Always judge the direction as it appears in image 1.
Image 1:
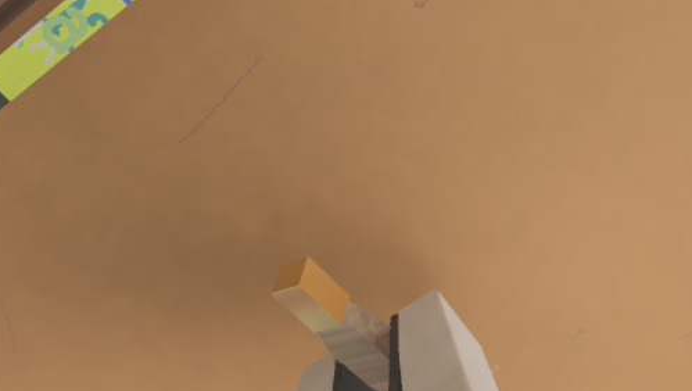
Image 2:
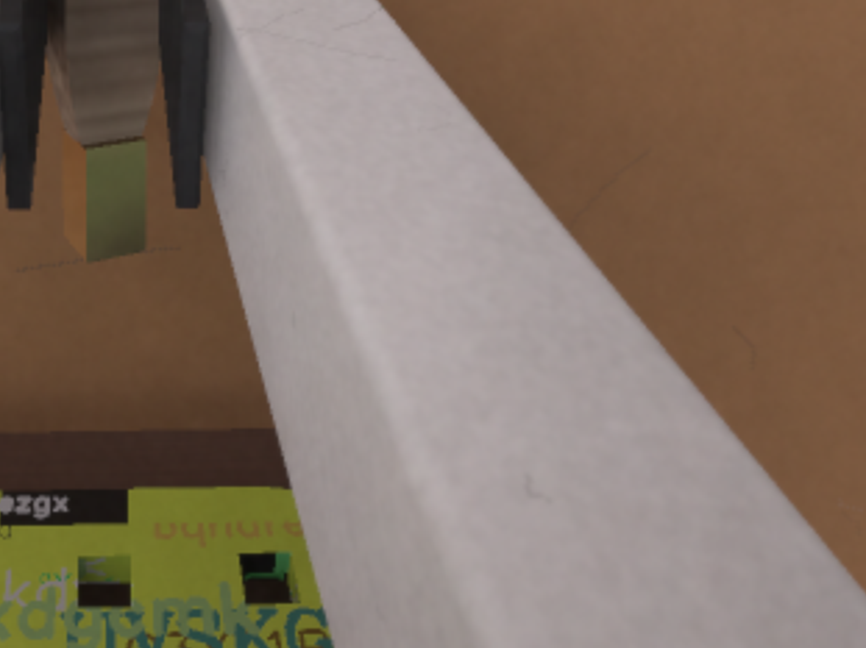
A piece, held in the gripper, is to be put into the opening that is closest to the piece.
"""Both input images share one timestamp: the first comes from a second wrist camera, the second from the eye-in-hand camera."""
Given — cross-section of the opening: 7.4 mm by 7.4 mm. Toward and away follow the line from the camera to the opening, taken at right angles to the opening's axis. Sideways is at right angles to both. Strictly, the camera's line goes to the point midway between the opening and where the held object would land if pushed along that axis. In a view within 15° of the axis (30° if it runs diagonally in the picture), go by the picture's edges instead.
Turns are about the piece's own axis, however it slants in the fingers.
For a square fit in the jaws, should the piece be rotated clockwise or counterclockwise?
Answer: counterclockwise
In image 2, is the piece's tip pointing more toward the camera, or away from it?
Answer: away
